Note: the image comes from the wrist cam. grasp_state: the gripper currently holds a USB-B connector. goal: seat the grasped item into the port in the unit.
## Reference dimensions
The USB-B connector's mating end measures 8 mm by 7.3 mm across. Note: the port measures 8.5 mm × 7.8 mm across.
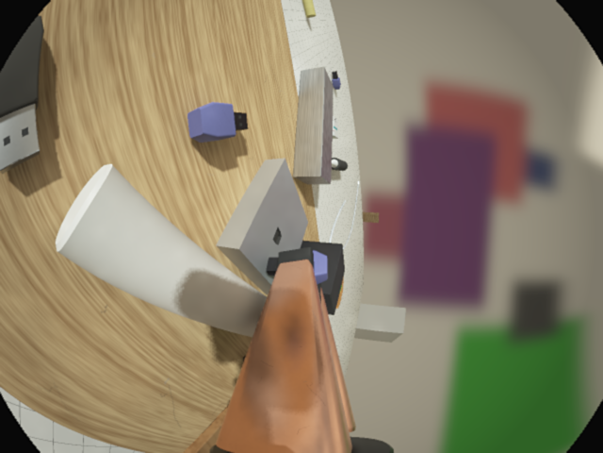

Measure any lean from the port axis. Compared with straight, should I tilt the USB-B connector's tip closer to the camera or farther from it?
Farther from the camera.

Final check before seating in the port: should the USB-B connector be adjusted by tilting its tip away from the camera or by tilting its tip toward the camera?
It should be adjusted by tilting its tip 11° away from the camera.

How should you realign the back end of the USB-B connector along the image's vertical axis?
Tilt it down

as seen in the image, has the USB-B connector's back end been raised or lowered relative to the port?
it's been raised.

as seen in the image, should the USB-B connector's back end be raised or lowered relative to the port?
it should be lowered.

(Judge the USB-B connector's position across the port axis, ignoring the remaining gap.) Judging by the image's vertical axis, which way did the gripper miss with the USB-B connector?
Down

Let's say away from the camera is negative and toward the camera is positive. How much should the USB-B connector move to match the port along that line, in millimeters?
-7.9 mm

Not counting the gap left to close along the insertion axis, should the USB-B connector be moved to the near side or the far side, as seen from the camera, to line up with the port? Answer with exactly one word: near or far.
far

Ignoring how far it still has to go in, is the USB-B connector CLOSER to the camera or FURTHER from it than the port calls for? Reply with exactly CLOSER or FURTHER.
CLOSER
